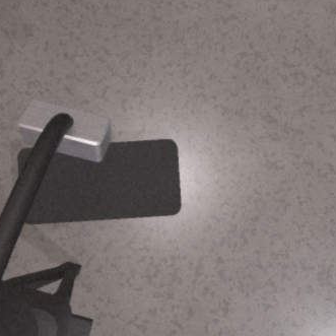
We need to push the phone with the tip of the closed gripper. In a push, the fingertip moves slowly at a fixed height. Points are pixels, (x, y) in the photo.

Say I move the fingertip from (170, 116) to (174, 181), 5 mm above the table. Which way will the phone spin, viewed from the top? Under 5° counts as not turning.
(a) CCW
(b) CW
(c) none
b
